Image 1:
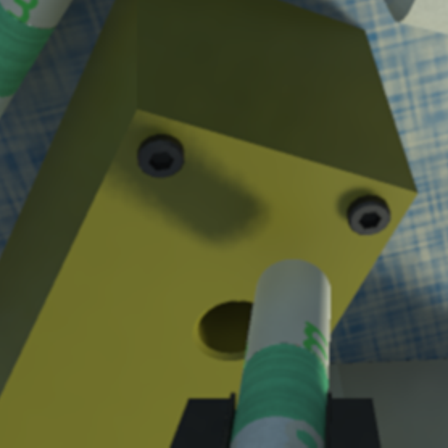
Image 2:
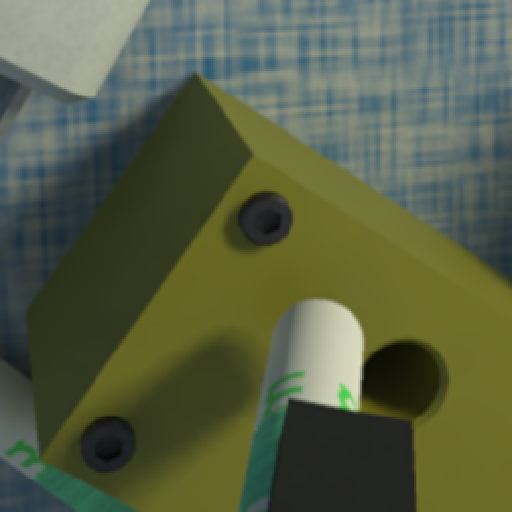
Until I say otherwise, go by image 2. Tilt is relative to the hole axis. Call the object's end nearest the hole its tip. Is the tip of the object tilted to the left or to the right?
The tip is tilted to the right.
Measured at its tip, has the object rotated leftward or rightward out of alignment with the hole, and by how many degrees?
Rightward, 17°
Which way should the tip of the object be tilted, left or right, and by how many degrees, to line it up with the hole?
Left, 17 degrees
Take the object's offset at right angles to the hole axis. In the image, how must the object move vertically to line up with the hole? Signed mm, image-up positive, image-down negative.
-11 mm
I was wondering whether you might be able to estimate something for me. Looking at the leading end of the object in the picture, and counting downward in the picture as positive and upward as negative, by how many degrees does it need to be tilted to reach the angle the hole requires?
+6°
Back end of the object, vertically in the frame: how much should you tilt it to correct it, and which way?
6°, up
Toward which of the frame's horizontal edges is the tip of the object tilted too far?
Toward the top edge
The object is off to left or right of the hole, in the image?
Left
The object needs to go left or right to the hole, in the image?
Right
